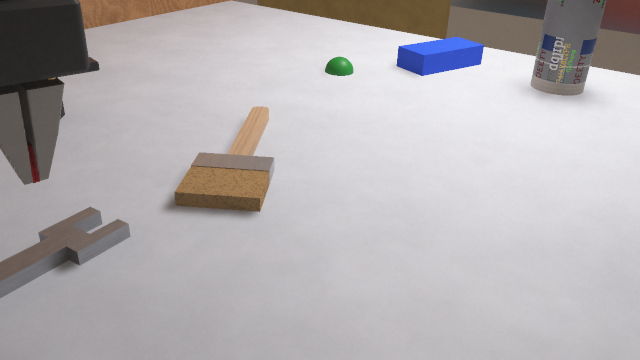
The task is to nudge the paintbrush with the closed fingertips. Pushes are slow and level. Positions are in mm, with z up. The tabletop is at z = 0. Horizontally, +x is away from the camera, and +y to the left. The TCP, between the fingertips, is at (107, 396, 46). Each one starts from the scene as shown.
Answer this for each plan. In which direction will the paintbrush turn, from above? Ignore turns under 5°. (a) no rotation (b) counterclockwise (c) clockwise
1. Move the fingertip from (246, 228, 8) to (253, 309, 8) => b
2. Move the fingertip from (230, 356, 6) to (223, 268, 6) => a
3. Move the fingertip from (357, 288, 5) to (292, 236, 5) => c
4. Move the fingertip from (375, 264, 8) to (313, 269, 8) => a
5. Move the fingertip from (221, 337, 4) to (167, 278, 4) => b
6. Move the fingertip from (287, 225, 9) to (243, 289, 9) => b
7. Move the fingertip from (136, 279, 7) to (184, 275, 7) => a
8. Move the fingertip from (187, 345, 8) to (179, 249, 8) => b
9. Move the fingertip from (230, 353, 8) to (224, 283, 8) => a
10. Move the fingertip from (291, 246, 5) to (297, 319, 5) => b
